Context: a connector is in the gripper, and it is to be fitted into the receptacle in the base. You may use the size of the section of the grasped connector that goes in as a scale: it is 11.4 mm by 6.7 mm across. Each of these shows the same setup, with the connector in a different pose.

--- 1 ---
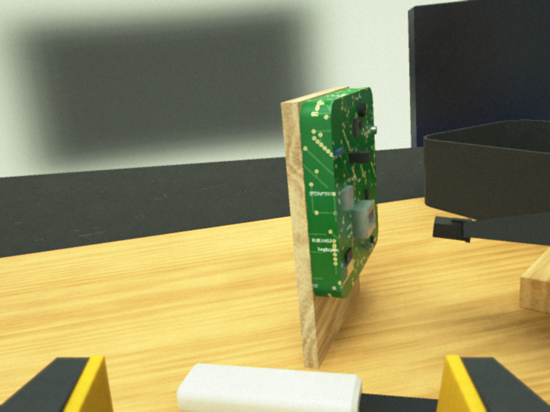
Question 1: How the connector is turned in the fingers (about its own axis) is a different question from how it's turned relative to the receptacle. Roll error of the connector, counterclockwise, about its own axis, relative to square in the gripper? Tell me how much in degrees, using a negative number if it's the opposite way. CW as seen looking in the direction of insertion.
18

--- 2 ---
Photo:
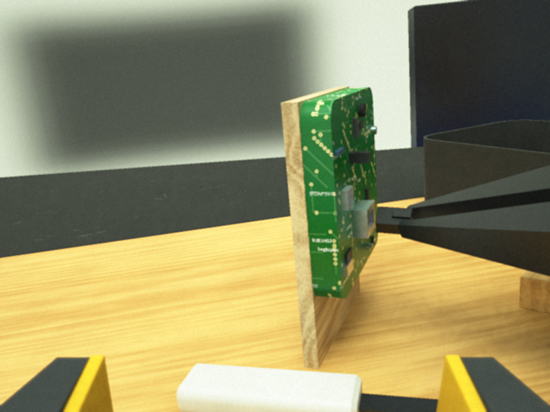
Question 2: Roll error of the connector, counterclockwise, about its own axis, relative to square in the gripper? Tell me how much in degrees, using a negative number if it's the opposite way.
18

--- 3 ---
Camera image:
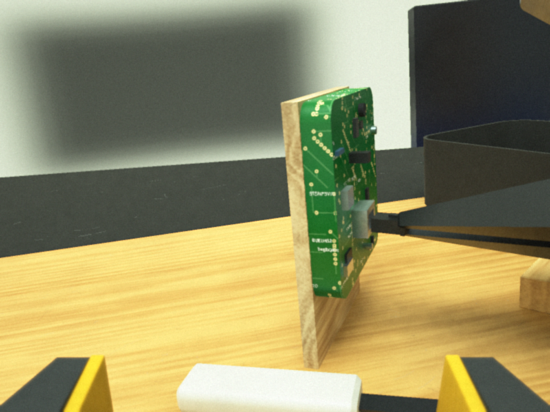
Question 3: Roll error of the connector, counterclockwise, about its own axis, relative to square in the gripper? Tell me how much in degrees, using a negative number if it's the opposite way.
31

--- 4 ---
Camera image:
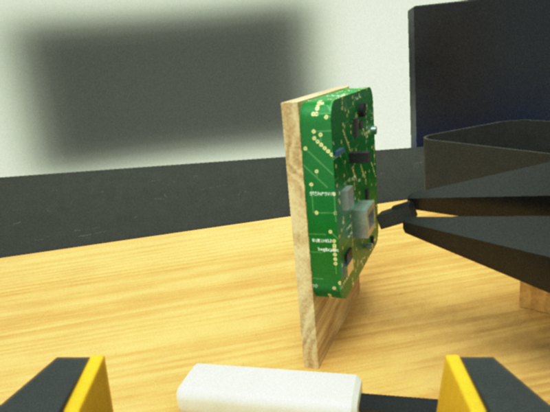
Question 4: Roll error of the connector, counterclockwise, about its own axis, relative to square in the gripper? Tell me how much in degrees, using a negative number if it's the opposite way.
-26

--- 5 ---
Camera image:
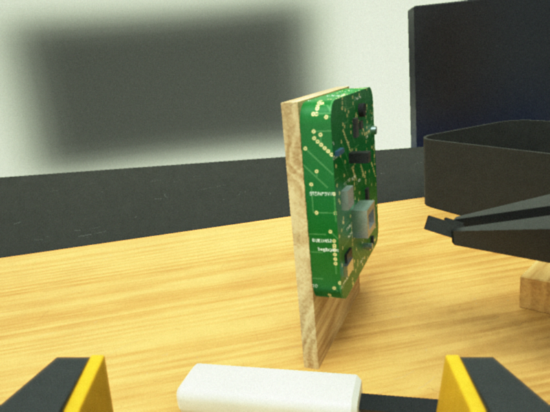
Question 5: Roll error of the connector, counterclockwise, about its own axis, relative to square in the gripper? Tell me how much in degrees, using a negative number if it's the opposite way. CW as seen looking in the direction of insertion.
-19

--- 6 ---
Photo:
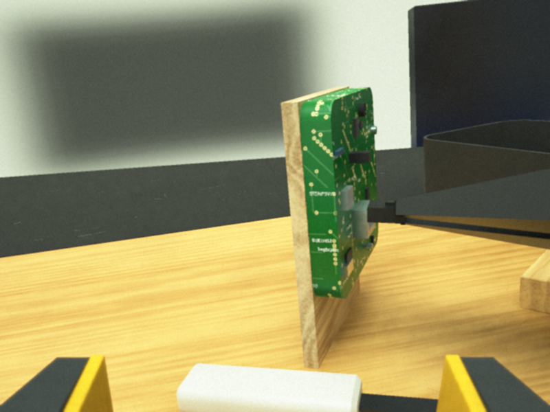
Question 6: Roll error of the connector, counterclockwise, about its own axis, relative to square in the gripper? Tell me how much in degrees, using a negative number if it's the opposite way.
30

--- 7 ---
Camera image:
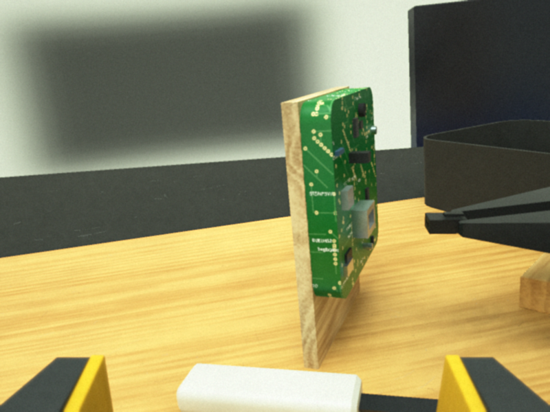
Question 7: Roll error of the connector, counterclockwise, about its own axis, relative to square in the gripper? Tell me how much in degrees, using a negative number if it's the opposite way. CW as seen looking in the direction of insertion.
0
